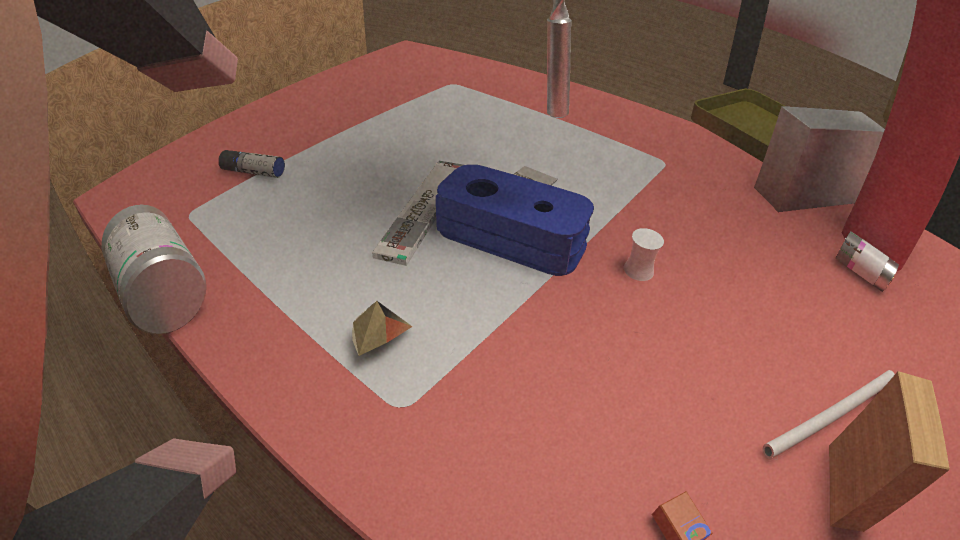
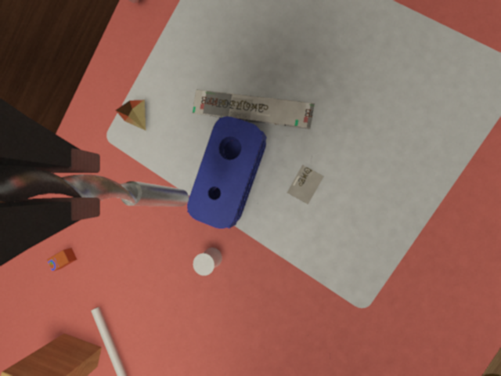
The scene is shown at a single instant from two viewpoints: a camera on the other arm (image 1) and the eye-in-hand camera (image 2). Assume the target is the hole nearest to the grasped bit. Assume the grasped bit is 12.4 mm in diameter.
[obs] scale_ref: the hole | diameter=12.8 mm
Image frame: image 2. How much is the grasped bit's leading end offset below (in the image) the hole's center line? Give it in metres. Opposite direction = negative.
0.002
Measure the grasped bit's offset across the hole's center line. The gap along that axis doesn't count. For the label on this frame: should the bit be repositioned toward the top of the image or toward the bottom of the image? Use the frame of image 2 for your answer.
Top
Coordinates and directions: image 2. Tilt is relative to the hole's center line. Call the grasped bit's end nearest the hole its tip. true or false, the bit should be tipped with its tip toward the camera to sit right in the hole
false
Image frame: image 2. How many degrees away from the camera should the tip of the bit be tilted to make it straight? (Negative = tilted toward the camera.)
2°
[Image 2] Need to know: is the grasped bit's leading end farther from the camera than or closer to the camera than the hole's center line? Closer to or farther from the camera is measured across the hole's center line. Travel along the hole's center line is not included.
farther
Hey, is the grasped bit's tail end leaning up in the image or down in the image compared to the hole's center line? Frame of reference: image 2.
up
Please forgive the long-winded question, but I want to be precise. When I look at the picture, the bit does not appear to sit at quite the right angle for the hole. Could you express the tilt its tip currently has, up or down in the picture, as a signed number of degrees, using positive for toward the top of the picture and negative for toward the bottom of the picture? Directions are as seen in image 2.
-4°
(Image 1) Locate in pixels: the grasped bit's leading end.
(557, 114)
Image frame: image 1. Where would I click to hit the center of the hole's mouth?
(543, 206)
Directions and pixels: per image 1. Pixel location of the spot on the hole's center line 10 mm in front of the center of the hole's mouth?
(544, 193)
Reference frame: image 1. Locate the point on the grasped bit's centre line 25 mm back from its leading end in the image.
(558, 73)
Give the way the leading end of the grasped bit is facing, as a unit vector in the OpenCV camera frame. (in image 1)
[0.06, 0.71, 0.70]
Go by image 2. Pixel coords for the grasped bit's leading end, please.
(181, 198)
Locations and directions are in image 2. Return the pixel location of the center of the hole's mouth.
(214, 193)
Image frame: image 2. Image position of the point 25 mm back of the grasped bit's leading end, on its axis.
(162, 196)
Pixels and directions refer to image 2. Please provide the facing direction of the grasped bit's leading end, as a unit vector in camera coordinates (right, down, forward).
[0.20, 0.07, 0.98]
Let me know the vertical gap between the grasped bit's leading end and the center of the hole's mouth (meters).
0.066
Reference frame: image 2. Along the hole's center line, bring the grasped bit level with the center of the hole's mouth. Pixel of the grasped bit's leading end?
(211, 195)
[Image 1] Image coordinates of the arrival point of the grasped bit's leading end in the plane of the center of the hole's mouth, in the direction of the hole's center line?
(547, 209)
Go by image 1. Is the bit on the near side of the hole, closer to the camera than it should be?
Yes
